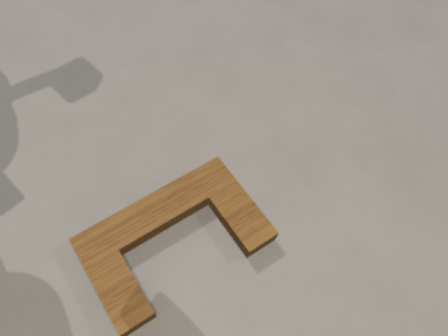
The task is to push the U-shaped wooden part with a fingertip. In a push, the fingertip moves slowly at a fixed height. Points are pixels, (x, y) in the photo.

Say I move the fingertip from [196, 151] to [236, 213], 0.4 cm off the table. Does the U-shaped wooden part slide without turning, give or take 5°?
No.
